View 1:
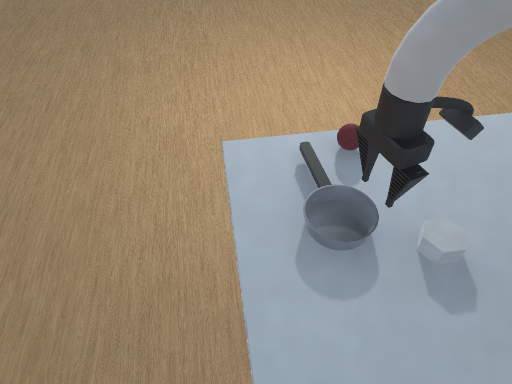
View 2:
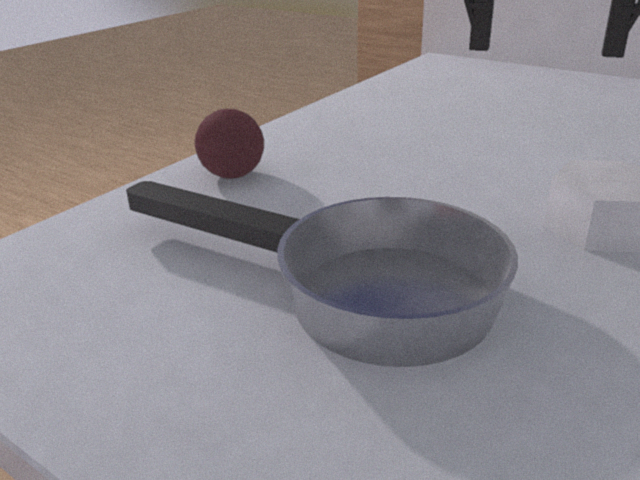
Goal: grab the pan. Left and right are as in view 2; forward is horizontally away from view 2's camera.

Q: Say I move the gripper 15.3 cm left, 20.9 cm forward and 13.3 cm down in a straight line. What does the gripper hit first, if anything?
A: The ball
